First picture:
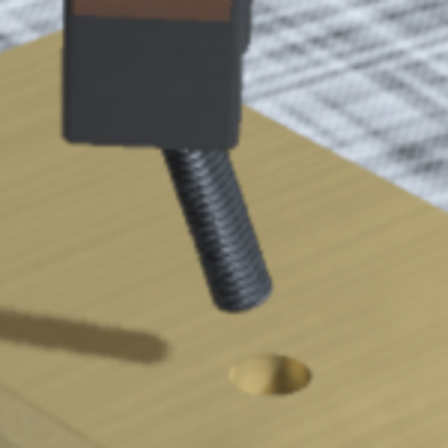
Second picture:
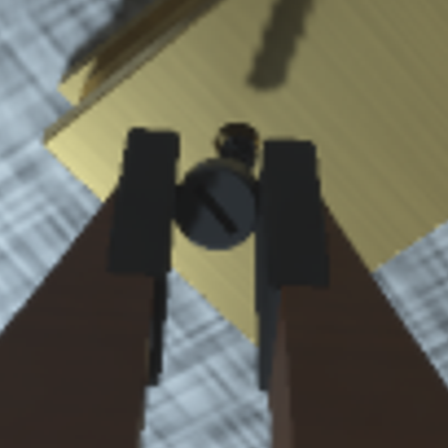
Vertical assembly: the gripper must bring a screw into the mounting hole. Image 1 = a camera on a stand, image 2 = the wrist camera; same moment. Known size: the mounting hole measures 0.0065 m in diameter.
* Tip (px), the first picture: [243, 295]
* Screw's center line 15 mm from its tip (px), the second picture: [229, 178]
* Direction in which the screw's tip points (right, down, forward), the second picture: [0.06, -0.18, 0.98]
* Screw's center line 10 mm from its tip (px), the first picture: [208, 192]
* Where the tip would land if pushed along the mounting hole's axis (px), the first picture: [241, 372]
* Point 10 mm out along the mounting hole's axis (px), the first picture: [274, 263]
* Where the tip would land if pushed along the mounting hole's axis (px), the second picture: [239, 128]
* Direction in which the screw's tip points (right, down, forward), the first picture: [0.30, 0.77, 0.56]
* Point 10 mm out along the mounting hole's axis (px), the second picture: [237, 179]
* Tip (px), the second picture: [239, 152]

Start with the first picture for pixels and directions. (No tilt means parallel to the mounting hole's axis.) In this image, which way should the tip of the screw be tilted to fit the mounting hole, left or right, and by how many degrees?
Left, 17 degrees

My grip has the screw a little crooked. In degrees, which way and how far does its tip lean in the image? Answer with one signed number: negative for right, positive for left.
-17°
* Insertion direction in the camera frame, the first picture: [0.01, 0.86, 0.52]
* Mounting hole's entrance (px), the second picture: [237, 142]
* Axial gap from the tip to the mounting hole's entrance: 7.0 mm
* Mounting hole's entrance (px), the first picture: [270, 375]

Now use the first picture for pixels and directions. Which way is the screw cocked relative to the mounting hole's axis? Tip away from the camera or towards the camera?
Away
